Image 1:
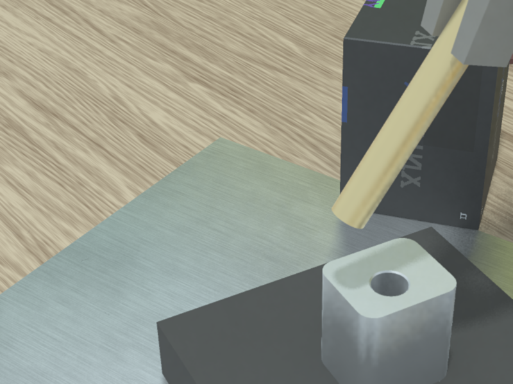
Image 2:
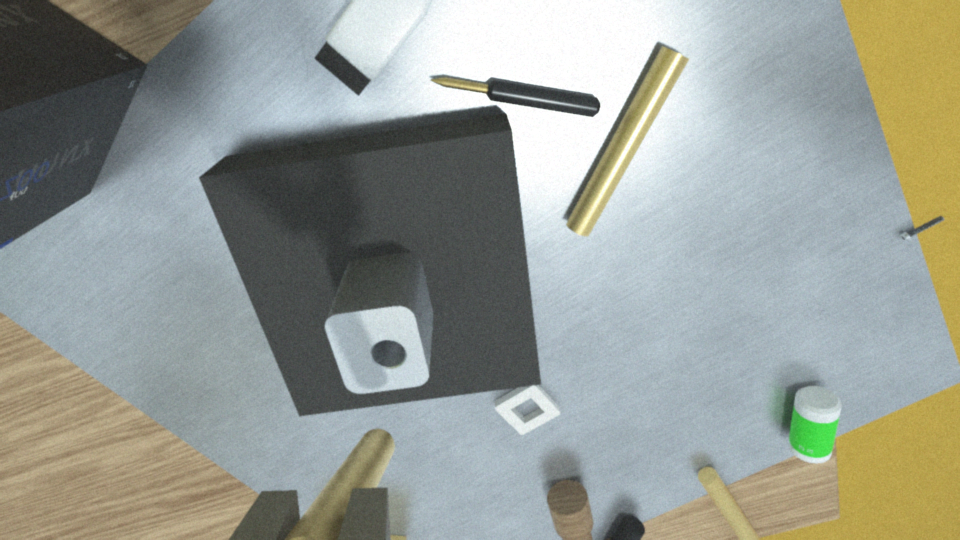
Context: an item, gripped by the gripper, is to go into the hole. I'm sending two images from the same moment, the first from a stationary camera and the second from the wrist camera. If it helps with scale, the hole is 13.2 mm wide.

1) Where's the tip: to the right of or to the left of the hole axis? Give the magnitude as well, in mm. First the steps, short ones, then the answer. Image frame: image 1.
Tip at (347, 217), hole at (389, 283)
Gap along the axis ≈ 31.3 mm
Pushed straight in, it lands at (345, 290)
Its miss has a component of 43.6 px left
Scale that way ≈ 2.89 px/mm
Offset = 43.6 / 2.89 = 15.1 mm
Answer: 15.1 mm left
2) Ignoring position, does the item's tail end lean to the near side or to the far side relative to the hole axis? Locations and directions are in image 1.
far side
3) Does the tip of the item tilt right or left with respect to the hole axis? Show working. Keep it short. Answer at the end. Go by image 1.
Tip at (347, 217)
50 mm back along its center line: (429, 89)
If it were straight, that would be at (351, 83)
The difference has a component of 78.6 px right
At about 3.29 px/mm, that's 78.6 / 3.29 = 23.9 mm
Its tail end leans asin(23.9 / 50) = 29° that way, so its tip points left
Answer: left
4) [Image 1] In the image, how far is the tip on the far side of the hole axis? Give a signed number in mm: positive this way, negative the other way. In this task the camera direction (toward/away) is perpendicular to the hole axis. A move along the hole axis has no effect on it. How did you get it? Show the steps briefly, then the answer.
Image 1: tip at (347, 217), hole at (389, 283)
Image 2: tip at (377, 446), hole at (388, 354)
Let g be the gap along the axis, d the offset away from image 1's camera, and s the offset to the right in image 1
s ≈ -15.0 mm
In image 1 it looks 20.6 mm out along the axis: 0.77 g + 0.63 d + 0.02 s = 20.6
In image 2 it looks 1.9 mm across the axis (right is positive): -0.98 d + 0.22 s = 1.9
Solving: g = 31.5 mm, d = -5.3 mm
Answer: -5.3
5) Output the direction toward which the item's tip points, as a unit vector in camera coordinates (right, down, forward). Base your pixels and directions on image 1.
[-0.48, 0.81, 0.34]
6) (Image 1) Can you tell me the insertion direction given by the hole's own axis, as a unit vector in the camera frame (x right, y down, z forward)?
[0.02, 0.82, 0.57]
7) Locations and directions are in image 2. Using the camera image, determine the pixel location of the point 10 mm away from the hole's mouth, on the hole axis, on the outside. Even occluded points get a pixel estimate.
(385, 371)
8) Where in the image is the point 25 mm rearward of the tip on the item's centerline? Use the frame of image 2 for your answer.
(363, 468)
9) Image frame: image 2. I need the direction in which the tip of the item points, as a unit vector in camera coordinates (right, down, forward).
[-0.02, 0.05, 1.00]
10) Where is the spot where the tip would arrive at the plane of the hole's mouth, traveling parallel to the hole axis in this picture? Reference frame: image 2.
(387, 386)
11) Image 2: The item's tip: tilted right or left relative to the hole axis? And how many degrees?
7 degrees right
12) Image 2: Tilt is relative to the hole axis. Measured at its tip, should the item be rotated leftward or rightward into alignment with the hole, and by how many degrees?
Leftward, 7°
